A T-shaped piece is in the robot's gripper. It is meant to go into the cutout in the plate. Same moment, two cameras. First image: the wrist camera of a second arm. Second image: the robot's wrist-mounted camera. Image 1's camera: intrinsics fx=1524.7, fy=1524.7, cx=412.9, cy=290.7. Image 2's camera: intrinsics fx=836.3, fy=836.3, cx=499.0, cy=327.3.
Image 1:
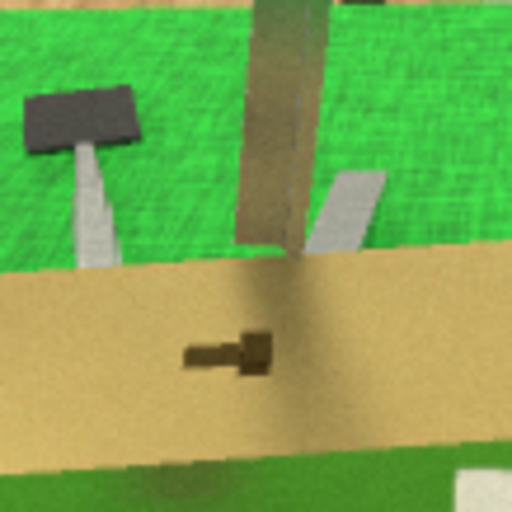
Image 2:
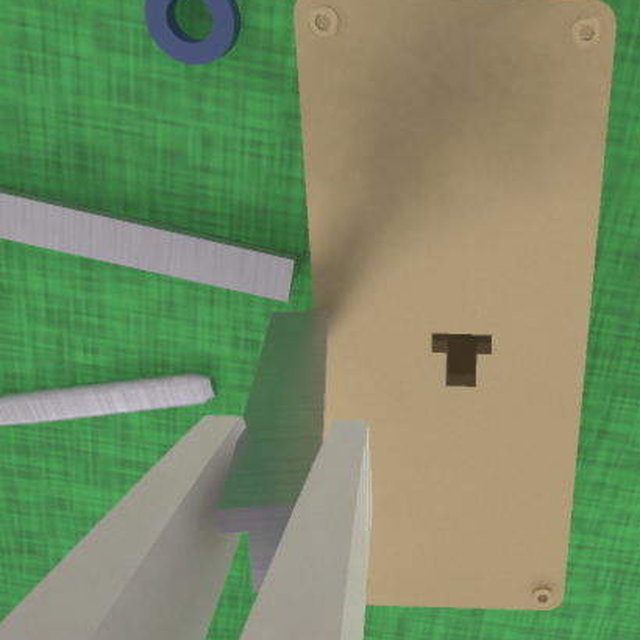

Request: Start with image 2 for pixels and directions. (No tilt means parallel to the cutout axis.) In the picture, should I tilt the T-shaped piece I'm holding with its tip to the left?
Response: No

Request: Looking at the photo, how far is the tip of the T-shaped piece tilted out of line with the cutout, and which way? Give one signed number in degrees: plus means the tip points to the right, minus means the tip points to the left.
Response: -7°

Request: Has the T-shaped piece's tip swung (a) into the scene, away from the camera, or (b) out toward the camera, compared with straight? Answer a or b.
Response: a

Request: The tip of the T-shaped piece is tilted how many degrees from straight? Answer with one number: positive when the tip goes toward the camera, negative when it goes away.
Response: -12°
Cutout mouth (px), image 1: (227, 354)
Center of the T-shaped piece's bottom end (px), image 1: (268, 237)
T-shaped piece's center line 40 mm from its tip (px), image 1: (288, 27)
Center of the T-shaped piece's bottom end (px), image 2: (301, 337)
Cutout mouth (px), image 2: (461, 360)
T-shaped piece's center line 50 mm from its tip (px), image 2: (288, 431)
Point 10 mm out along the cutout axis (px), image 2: (459, 383)
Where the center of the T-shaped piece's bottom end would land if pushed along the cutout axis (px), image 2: (303, 332)
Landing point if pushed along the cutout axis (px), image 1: (269, 249)
